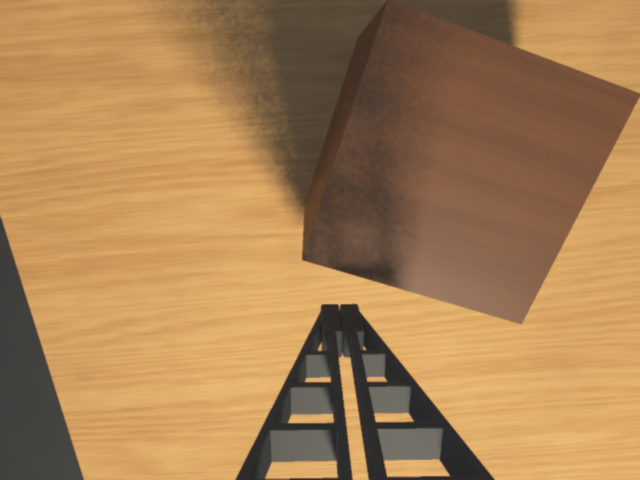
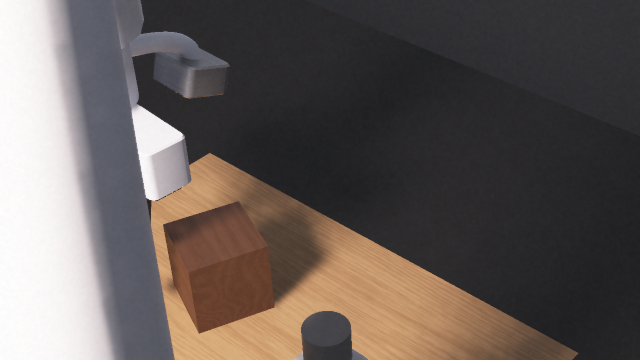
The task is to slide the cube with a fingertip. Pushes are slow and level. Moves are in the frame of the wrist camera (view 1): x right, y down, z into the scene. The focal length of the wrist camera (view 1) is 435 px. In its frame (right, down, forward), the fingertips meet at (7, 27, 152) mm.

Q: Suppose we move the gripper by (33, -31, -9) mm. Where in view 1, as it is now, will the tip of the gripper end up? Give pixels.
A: (442, 226)

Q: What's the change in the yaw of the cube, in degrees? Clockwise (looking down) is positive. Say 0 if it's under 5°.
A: -22
